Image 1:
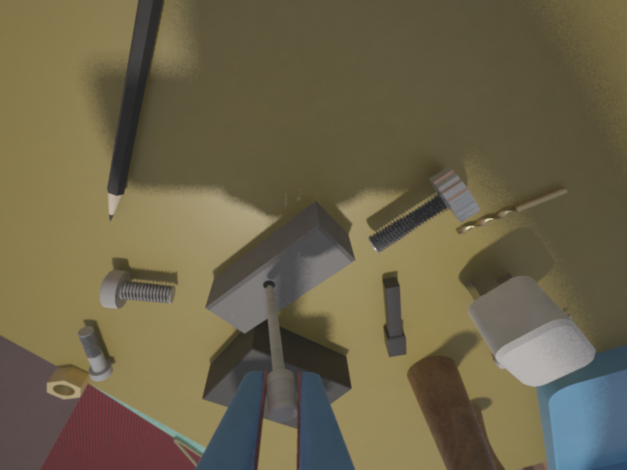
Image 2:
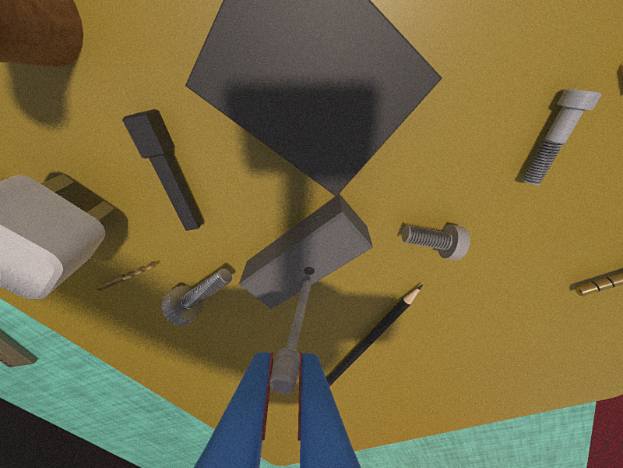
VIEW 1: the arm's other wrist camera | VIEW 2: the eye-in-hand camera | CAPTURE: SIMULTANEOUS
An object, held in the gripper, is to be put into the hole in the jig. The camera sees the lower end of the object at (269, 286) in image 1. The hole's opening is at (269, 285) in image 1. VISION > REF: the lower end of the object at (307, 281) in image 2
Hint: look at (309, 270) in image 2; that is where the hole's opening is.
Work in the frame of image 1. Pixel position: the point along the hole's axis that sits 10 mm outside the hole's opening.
(267, 300)
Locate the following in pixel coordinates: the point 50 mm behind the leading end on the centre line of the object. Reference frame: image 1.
(281, 392)
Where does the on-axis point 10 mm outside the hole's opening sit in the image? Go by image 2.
(308, 283)
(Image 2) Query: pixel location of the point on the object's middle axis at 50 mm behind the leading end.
(286, 368)
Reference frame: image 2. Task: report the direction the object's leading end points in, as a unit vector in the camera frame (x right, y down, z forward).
[0.15, -0.51, 0.84]
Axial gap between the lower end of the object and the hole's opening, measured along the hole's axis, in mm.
4.5 mm
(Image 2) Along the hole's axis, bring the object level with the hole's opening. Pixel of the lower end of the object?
(308, 275)
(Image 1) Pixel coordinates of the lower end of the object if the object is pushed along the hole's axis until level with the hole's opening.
(269, 279)
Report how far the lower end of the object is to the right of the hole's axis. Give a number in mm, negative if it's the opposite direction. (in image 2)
-0.4
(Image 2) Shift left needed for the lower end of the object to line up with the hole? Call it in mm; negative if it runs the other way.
-0.4
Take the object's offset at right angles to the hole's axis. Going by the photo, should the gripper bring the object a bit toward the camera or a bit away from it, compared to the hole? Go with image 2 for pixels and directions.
A bit toward the camera, 3.3 mm.
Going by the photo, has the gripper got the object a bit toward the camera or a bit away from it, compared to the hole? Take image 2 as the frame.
A bit away from the camera, 3.3 mm.
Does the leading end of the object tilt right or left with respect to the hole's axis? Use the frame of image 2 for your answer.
Right
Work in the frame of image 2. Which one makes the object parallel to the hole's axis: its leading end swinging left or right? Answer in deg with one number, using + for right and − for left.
-8
